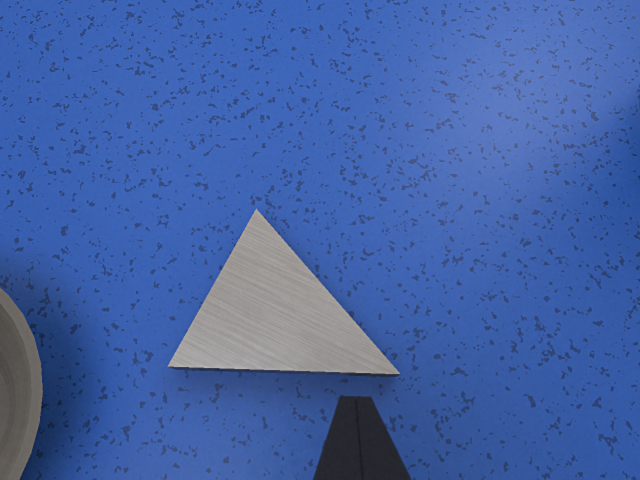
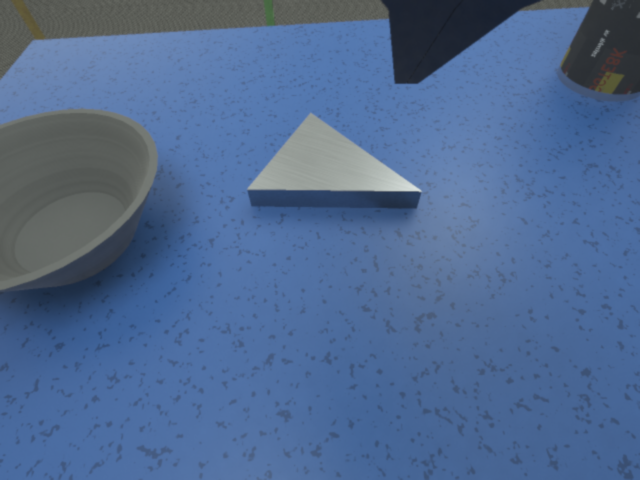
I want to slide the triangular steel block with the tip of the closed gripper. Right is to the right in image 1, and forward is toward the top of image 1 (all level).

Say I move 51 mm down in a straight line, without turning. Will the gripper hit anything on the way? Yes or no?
No
